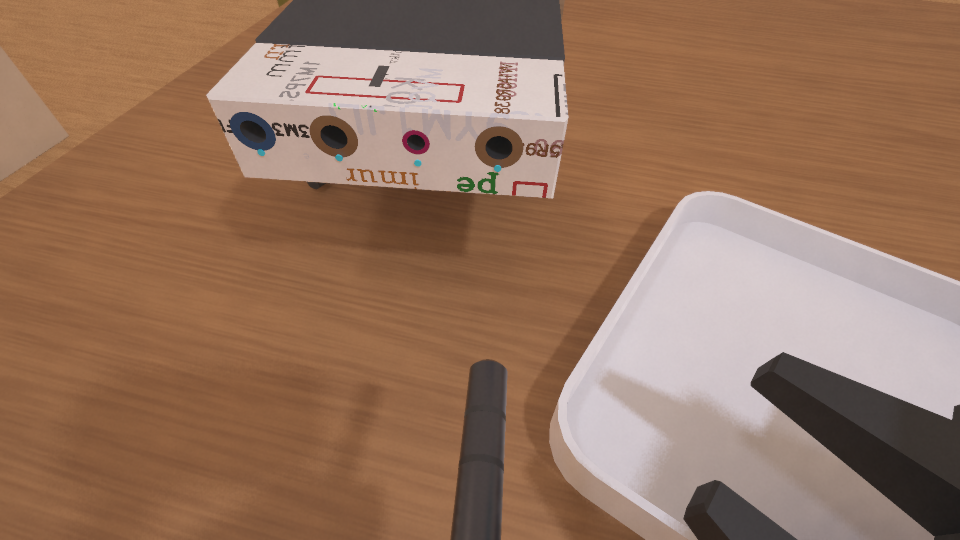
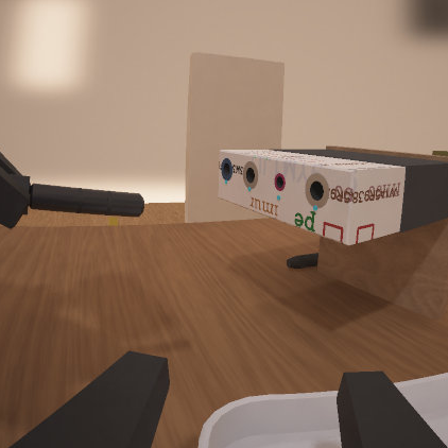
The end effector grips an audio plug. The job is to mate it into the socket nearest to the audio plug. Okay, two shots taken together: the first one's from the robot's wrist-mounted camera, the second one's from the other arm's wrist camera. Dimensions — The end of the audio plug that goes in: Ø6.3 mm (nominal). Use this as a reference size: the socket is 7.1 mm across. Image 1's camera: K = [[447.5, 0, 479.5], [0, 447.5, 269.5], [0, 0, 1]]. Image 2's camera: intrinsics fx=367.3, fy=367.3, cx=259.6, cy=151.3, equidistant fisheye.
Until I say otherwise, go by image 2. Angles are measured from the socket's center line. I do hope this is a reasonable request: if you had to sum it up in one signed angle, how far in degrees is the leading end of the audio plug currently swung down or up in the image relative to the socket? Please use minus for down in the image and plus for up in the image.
-7°
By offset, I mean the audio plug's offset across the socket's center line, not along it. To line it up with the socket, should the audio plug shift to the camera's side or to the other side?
the other side
